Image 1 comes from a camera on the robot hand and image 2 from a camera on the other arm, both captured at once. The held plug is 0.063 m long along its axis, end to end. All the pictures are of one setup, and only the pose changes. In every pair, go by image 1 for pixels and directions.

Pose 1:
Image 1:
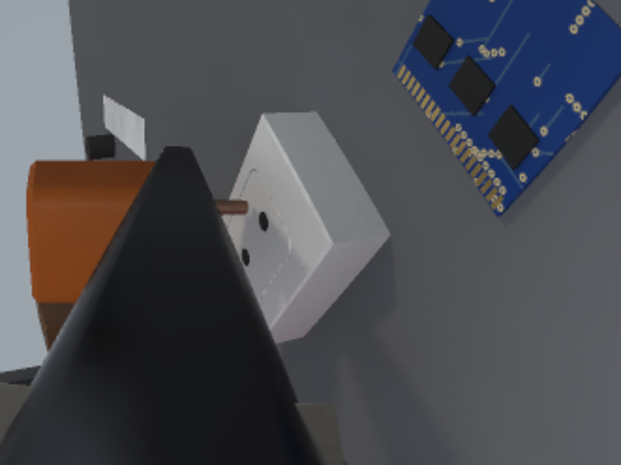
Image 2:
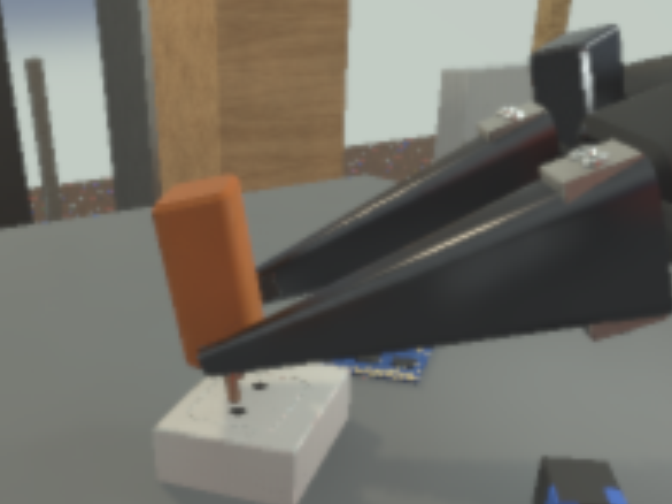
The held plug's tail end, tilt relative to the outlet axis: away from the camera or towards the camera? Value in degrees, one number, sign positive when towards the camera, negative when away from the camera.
-5.7

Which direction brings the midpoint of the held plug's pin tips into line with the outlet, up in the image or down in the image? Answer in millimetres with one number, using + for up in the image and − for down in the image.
-2.6

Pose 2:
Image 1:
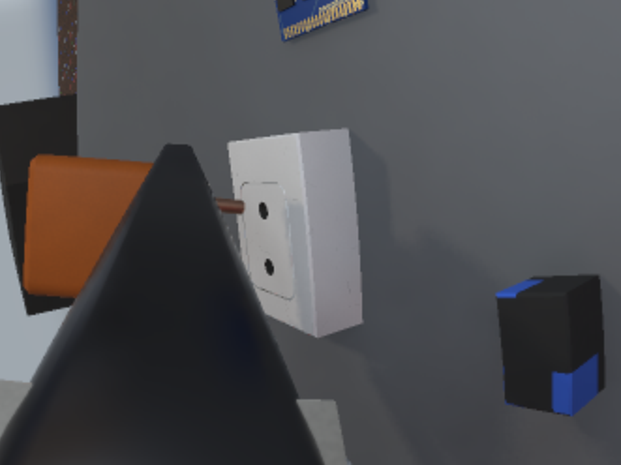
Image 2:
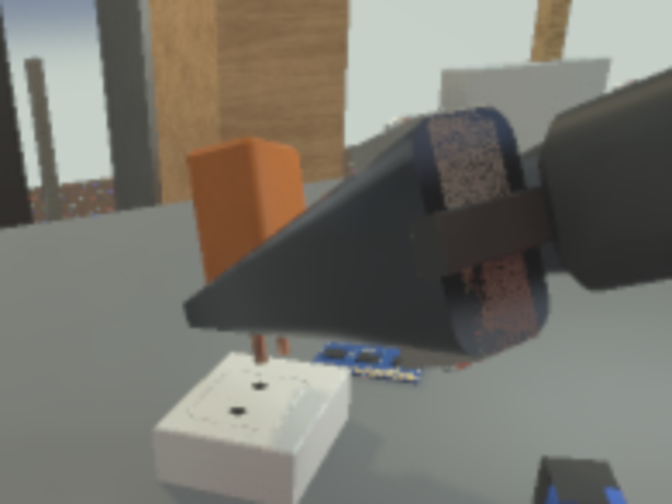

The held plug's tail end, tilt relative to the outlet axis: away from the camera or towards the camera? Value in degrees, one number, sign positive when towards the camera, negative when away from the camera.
-10.8

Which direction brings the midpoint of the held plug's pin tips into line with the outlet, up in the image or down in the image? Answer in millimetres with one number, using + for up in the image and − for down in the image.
-1.9

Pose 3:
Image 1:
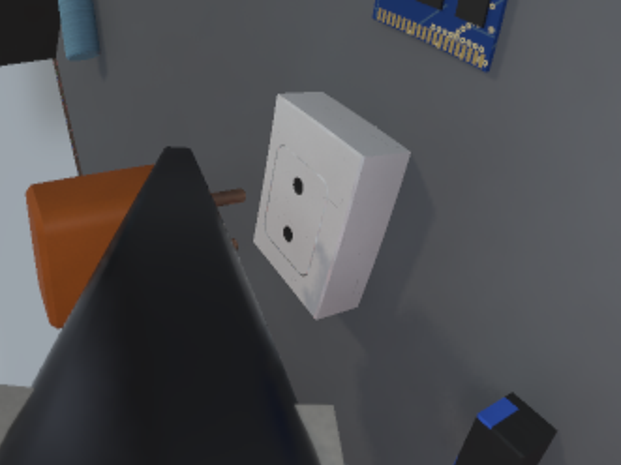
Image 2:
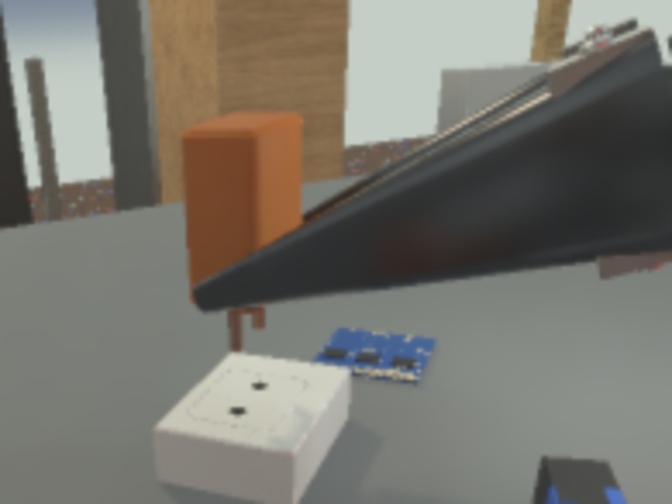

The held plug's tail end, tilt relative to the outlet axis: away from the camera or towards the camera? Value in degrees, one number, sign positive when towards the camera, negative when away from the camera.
0.0

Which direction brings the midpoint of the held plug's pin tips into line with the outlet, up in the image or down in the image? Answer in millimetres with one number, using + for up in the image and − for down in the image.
0.0
